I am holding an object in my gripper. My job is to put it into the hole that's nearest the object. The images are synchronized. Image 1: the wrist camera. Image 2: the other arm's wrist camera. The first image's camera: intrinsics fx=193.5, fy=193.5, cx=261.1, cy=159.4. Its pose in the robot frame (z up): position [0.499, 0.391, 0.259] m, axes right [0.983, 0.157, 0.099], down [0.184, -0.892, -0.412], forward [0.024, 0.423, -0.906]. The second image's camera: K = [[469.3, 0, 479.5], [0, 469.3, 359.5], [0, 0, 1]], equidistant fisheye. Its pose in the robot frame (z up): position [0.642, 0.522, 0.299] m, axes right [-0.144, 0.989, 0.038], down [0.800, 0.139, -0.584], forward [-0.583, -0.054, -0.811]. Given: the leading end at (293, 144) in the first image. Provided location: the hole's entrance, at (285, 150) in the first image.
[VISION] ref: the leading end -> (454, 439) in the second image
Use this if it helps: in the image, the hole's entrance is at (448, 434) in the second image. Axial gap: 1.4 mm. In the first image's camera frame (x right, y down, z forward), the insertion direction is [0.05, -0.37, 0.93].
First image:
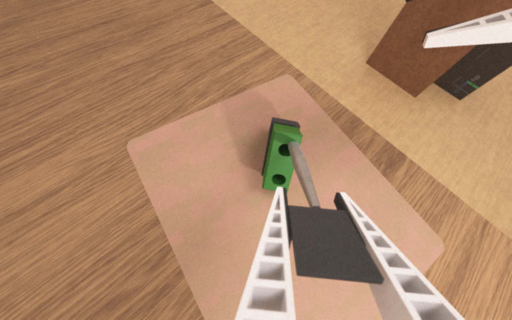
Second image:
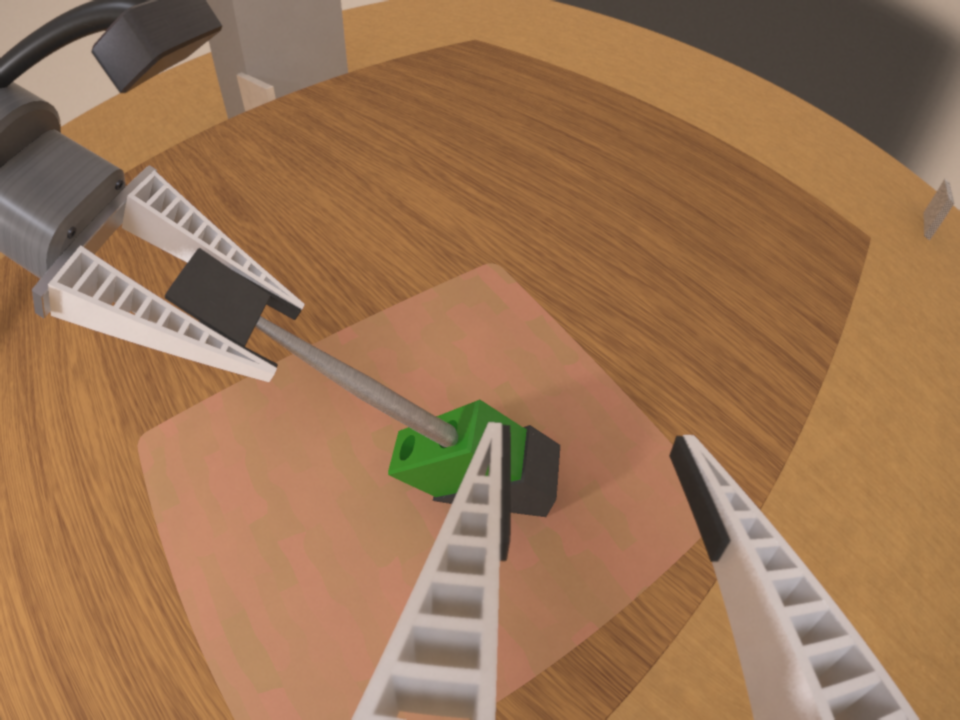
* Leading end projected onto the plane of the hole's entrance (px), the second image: (456, 440)
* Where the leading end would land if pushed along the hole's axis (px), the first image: (293, 144)
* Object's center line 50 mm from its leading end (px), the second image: (378, 395)
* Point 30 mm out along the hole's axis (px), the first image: (287, 160)
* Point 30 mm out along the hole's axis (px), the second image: (405, 409)
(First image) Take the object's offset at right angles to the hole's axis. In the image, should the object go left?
Yes
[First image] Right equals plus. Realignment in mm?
-9.5 mm
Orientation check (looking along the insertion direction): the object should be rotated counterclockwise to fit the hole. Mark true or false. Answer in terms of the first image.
False
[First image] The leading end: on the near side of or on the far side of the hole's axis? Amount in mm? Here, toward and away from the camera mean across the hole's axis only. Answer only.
Near side, 4.5 mm
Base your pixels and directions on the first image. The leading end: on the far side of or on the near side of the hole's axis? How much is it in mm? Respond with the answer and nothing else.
Near side, 4.5 mm
